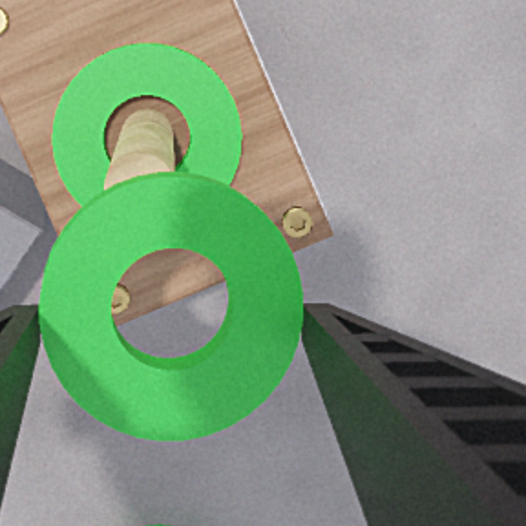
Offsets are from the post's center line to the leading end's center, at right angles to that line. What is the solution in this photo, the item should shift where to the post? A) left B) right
A
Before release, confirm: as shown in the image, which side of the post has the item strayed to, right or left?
Right
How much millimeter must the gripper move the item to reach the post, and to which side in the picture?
4.1 mm to the left
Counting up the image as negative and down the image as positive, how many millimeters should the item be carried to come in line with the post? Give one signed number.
-14.8 mm
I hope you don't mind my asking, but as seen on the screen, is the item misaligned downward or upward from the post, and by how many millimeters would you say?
Downward, 14.8 mm
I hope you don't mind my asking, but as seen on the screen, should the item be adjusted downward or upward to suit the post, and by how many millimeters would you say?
Upward, 14.8 mm
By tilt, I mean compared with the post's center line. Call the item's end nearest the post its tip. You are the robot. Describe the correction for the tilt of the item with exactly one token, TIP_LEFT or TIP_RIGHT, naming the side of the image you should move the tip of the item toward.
TIP_RIGHT
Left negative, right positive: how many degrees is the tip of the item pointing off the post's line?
-5°
